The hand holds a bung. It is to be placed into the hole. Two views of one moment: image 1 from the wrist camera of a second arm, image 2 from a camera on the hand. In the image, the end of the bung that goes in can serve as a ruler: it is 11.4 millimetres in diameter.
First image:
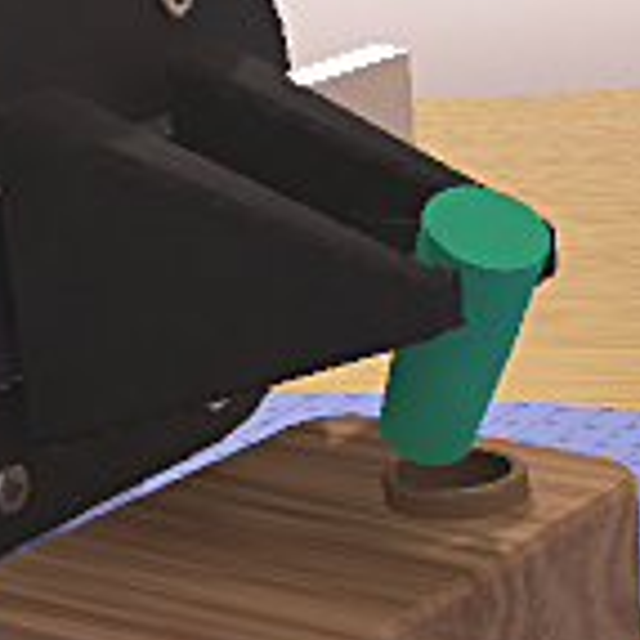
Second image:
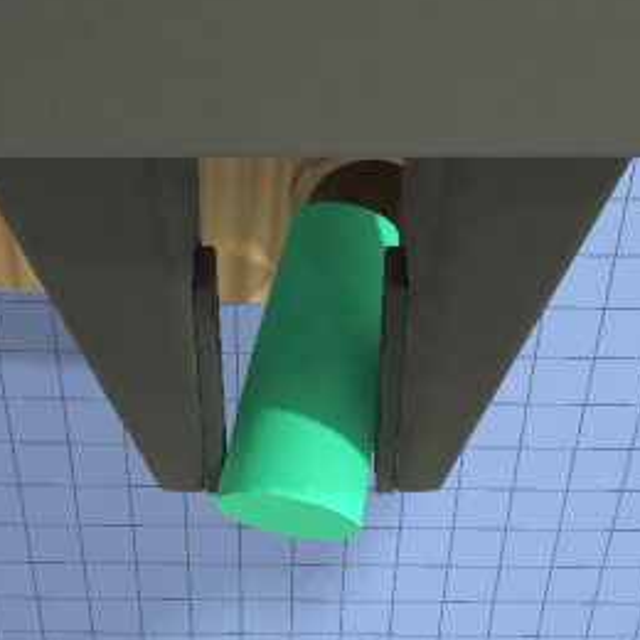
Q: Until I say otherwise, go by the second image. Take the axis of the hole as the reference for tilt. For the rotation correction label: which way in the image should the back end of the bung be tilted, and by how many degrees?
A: Right, 13°

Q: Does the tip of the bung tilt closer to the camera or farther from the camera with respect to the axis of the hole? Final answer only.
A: closer

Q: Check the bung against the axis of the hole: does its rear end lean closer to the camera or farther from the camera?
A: farther

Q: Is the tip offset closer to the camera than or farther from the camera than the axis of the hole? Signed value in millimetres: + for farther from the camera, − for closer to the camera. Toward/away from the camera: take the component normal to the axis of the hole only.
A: -2

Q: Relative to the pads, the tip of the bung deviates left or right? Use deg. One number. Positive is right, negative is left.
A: 11
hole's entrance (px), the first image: [455, 469]
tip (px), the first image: [425, 431]
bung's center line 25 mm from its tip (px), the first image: [484, 239]
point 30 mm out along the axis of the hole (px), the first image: [435, 179]
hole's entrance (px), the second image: [369, 214]
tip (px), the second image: [344, 230]
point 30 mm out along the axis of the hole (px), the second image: [384, 447]
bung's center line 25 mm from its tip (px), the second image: [290, 500]
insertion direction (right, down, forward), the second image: [0.00, -0.71, 0.70]
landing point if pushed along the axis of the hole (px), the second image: [343, 199]
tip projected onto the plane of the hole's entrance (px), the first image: [429, 475]

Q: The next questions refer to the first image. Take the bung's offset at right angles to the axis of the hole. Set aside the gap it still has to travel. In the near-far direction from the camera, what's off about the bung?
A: It's too near the camera.

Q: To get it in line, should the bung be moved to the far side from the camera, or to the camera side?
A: To the far side from the camera, 1 mm.

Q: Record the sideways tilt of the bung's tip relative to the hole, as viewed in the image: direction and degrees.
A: Left, 16°

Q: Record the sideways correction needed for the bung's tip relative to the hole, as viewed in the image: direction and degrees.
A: Right, 16°
